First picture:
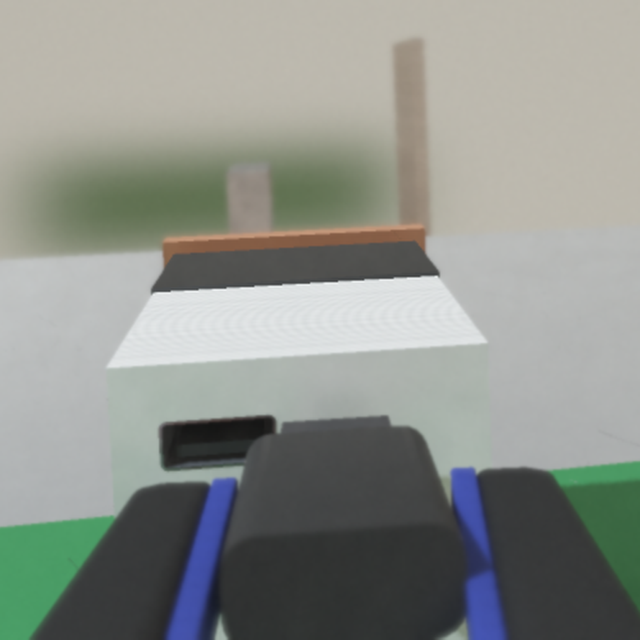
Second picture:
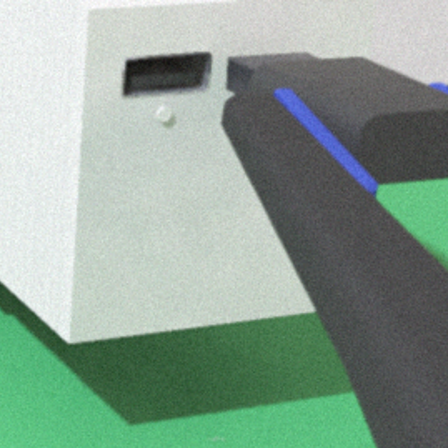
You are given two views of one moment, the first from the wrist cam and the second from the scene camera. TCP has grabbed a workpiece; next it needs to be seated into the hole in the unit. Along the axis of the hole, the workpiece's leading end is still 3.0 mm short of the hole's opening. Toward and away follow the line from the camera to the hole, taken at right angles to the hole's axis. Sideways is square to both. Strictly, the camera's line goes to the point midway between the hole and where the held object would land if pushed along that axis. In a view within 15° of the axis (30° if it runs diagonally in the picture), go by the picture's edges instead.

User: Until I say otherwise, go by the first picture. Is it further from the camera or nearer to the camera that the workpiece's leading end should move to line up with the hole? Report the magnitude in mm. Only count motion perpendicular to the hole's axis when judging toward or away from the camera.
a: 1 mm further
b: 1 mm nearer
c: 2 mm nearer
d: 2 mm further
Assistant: d
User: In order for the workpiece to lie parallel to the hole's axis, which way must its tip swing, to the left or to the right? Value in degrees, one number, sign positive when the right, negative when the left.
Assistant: -2
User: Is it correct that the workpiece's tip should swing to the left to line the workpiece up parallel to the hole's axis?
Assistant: yes
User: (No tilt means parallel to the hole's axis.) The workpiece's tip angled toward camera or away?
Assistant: away
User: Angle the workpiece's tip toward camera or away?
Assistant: toward
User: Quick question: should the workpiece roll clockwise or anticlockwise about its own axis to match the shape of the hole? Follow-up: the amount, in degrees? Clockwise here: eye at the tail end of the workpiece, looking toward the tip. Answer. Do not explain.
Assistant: 0°
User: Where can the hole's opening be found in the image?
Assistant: (218, 442)
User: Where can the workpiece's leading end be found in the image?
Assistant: (336, 438)
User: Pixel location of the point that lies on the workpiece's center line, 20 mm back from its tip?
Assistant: (339, 497)
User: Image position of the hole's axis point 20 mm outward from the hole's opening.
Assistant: (204, 515)
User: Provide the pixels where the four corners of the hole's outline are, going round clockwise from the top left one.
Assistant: (161, 425), (273, 417), (274, 460), (163, 468)
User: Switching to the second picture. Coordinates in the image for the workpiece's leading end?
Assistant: (266, 70)
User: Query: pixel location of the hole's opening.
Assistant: (166, 74)
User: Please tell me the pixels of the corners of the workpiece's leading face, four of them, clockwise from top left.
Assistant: (226, 56), (306, 51), (304, 84), (224, 90)
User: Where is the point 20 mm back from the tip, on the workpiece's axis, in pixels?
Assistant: (340, 105)
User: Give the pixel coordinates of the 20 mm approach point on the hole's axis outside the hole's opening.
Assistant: (239, 121)
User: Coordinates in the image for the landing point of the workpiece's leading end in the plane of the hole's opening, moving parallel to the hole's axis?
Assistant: (255, 64)
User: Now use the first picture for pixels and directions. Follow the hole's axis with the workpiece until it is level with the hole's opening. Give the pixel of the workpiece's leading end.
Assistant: (335, 429)
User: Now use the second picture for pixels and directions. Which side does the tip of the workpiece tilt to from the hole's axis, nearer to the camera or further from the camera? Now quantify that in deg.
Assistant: further, 3°
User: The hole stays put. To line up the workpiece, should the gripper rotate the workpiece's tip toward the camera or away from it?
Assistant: Rotate the tip 3° toward the camera.
